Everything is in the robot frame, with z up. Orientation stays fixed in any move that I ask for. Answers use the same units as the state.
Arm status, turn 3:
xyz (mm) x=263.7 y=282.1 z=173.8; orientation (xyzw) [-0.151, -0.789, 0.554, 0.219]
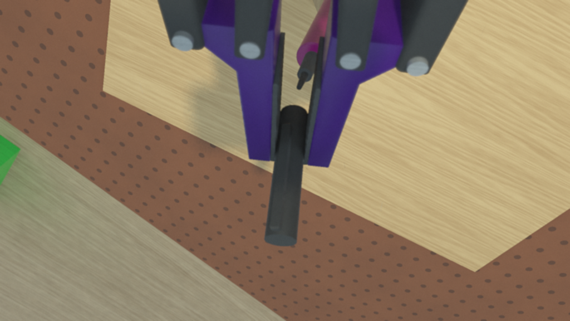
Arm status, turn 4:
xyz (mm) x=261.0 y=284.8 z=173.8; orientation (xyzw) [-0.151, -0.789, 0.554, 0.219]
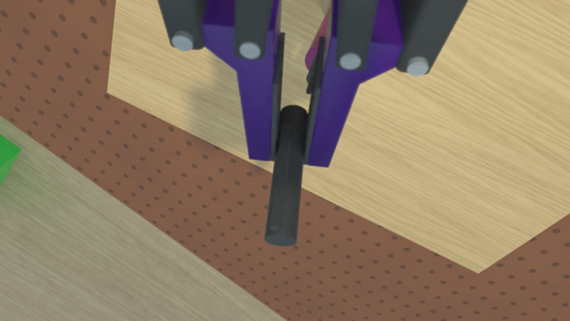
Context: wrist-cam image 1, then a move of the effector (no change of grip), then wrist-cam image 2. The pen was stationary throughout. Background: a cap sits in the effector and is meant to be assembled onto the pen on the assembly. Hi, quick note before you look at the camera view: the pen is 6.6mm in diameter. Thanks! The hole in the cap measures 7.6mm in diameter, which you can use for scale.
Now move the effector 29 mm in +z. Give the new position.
x=261.0 y=284.8 z=202.8
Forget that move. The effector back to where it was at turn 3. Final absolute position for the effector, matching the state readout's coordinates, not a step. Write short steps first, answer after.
Now at x=261.0 y=284.8 z=173.8
Move by x=2.7 y=-2.7 z=0.0
x: 261.0 + 2.7 = 263.7
y: 284.8 - 2.7 = 282.1
z: 173.8 + 0.0 = 173.8
So: x=263.7 y=282.1 z=173.8
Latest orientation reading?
[-0.151, -0.789, 0.554, 0.219]
